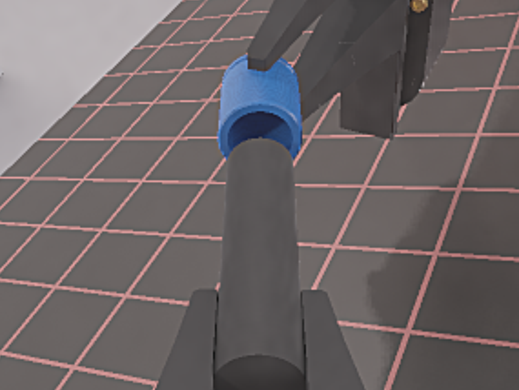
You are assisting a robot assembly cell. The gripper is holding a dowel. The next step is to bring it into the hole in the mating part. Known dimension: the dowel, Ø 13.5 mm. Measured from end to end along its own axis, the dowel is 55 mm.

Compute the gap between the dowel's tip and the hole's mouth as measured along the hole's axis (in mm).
10
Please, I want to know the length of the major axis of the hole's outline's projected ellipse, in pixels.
66
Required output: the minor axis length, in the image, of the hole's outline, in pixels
55
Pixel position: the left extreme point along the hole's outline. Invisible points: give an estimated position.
(227, 140)
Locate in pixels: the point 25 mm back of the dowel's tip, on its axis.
(259, 247)
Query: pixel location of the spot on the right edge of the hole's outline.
(292, 139)
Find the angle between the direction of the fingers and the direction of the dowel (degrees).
0
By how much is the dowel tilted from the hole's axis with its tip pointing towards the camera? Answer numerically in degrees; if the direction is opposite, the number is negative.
0
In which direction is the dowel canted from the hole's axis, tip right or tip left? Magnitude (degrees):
0°
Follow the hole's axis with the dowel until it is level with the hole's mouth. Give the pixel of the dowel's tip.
(259, 139)
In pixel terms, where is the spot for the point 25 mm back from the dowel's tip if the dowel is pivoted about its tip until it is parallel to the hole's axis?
(260, 247)
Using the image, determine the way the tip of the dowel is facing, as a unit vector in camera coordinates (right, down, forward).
[0.05, -0.64, 0.77]
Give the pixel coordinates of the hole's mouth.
(260, 139)
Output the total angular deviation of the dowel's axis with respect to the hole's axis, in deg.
0
